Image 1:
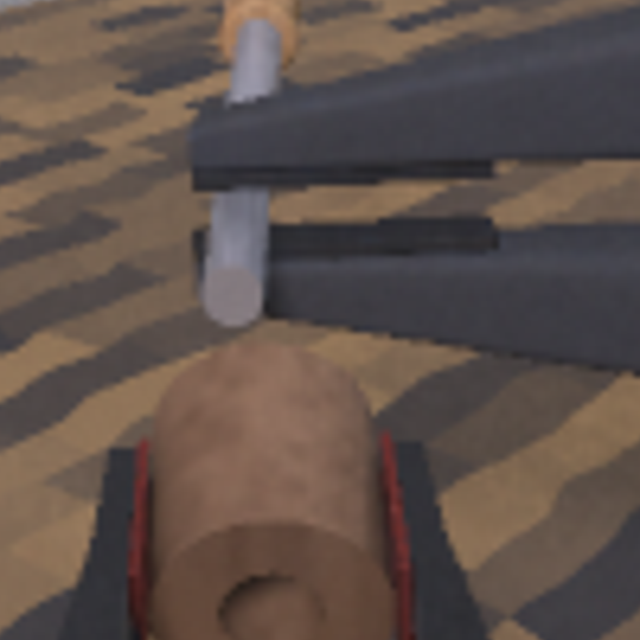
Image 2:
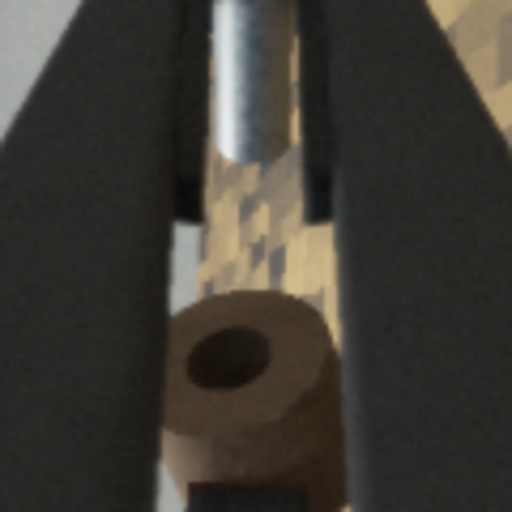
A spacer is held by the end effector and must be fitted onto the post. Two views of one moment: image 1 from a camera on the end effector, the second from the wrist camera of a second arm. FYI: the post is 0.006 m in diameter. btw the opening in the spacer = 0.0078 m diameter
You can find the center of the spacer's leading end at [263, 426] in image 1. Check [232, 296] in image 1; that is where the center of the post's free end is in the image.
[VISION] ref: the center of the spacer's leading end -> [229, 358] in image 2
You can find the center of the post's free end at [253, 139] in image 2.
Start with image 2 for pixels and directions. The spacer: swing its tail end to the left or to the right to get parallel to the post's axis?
left
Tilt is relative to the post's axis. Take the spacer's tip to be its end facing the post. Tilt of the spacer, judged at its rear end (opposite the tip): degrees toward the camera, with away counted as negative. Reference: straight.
4.3°
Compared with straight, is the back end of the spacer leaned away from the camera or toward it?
Toward the camera
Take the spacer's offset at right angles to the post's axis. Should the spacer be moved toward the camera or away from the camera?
away from the camera
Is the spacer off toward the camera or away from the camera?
toward the camera
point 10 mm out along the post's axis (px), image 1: [226, 358]
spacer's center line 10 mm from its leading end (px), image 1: [268, 540]
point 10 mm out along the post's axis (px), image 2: [253, 226]
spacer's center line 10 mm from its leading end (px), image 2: [258, 430]
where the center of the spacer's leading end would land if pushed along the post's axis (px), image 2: [226, 172]
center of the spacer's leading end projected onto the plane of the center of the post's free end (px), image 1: [272, 274]
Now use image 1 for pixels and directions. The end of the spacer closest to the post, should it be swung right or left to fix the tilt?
It should be swung right.
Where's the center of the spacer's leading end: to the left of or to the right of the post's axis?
right
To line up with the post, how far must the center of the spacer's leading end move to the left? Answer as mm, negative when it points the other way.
+3.6
